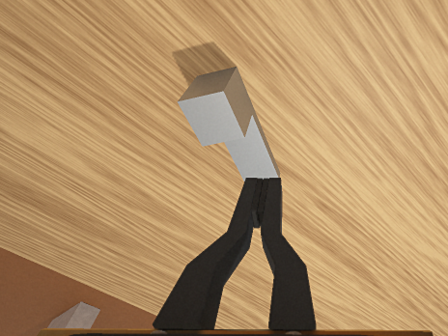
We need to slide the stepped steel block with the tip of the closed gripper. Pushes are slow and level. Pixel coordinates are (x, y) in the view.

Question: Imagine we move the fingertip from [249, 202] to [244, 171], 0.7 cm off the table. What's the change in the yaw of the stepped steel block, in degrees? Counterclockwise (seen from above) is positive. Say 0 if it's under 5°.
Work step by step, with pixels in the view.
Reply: In the view, it goes mostly up.
The center of mass is at [230, 120]. Projected to the push's height, it's at [232, 114].
The push's line passes through the center of mass.
Pushing up, through the center of mass, slides it with almost no turn.
Answer: 0
